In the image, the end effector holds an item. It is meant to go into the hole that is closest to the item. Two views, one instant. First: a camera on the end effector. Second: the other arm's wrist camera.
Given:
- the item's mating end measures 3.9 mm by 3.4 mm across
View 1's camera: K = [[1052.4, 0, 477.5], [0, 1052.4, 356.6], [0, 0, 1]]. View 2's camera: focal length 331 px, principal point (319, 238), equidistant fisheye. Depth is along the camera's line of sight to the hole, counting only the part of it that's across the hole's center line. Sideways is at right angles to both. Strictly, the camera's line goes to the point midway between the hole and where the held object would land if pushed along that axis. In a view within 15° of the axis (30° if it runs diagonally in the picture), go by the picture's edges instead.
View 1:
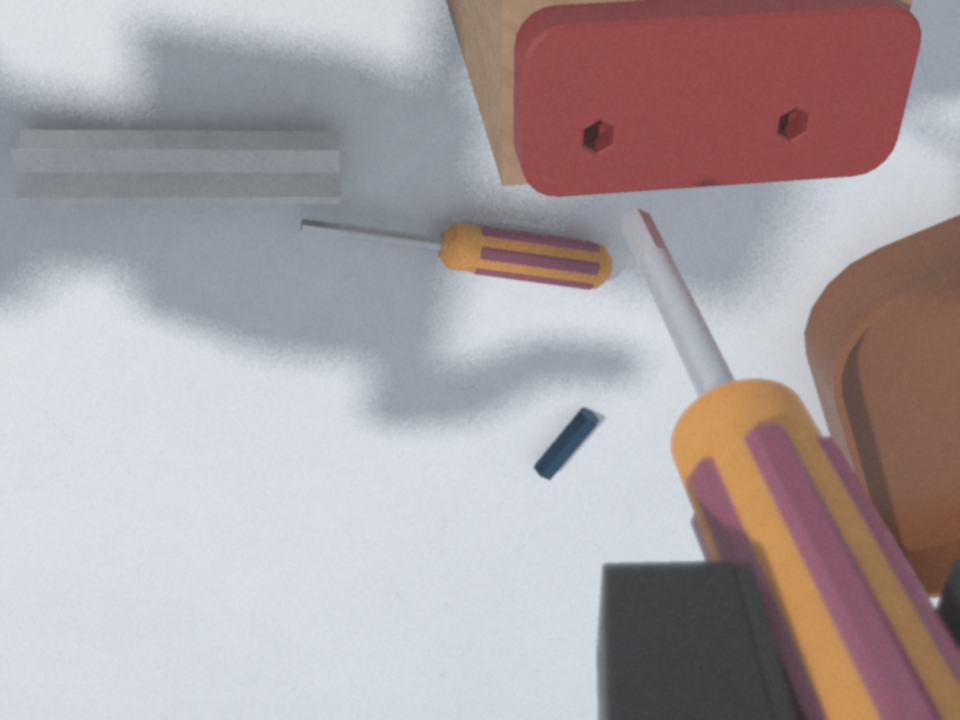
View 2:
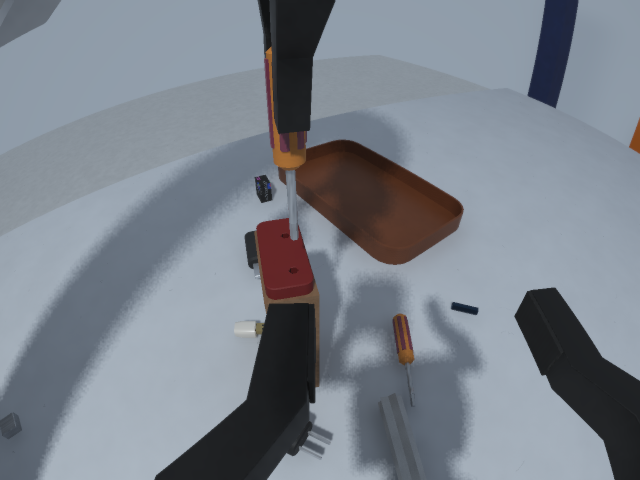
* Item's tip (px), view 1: (635, 220)
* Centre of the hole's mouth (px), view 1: (598, 137)
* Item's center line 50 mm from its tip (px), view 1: (772, 504)
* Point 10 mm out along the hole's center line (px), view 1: (615, 169)
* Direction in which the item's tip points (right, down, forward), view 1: [-0.11, -0.58, 0.80]
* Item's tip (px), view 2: (294, 238)
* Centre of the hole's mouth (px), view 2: (293, 270)
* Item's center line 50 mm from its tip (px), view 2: (288, 138)
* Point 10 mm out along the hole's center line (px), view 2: (292, 255)
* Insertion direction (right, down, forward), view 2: [0.00, 0.76, 0.66]
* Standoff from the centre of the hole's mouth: 21.1 mm
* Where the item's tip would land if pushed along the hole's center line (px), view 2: (296, 269)
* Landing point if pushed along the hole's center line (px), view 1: (598, 147)
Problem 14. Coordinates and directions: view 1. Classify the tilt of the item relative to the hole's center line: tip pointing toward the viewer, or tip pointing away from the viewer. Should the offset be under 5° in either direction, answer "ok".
ok
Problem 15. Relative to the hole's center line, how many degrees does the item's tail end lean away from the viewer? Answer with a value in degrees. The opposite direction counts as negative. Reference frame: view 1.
0
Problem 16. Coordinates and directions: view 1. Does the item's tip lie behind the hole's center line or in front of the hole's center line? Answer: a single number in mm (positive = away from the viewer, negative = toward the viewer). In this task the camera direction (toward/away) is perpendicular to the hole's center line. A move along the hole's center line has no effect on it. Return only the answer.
1.4
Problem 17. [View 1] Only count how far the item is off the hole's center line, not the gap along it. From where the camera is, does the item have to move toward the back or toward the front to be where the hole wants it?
front
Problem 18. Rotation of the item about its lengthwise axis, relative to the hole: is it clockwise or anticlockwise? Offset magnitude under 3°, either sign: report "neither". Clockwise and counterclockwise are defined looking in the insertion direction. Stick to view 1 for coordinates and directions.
neither
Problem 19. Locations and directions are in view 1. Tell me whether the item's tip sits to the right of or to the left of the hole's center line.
Left
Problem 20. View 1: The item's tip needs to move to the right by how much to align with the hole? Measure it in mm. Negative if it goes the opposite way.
0.6
